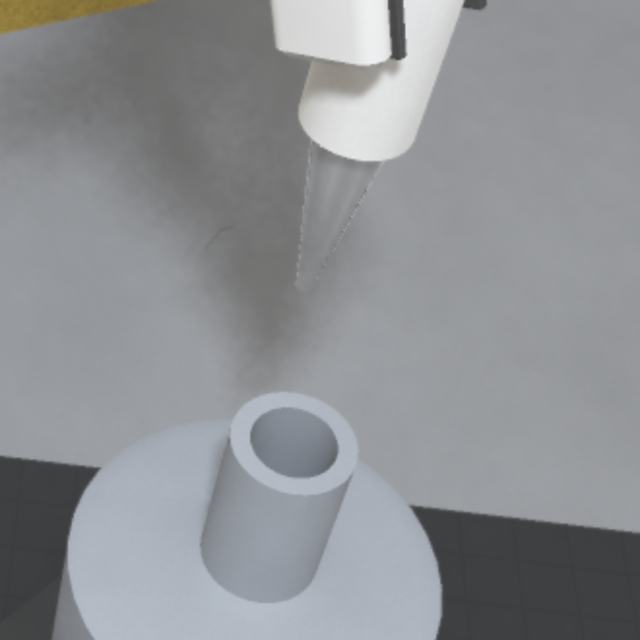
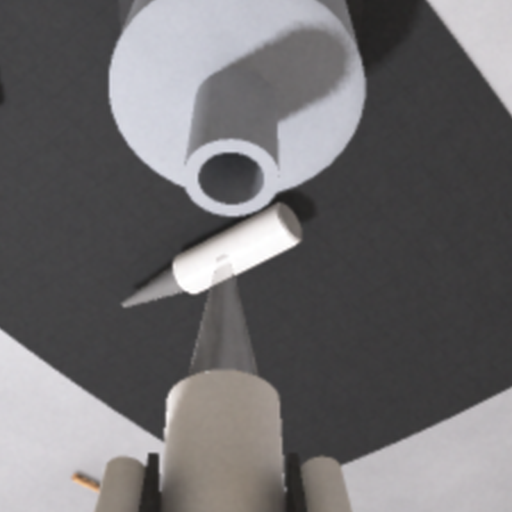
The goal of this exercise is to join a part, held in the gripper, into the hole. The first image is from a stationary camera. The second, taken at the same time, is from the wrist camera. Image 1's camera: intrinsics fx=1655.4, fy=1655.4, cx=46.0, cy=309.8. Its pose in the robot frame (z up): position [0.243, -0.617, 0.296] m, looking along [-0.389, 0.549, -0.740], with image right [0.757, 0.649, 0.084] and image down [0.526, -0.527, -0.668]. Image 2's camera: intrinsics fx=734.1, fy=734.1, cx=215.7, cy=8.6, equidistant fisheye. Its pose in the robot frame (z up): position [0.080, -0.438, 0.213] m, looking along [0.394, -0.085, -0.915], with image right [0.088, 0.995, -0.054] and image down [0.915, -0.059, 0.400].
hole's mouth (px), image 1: (294, 442)
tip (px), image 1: (303, 285)
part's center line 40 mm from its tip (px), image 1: (370, 79)
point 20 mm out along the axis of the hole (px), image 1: (318, 364)
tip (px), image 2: (223, 259)
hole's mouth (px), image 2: (231, 179)
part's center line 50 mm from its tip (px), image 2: (222, 503)
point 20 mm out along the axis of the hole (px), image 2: (227, 238)
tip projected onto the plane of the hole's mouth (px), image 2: (230, 155)
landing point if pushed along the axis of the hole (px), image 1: (264, 419)
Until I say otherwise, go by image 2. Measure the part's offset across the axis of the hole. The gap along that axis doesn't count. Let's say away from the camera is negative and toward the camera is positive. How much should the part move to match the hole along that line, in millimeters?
-6 mm
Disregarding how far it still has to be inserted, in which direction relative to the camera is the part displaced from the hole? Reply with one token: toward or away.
toward
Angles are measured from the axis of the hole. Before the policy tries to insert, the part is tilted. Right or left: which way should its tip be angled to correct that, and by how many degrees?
Right, 2.5 degrees
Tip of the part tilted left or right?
Left
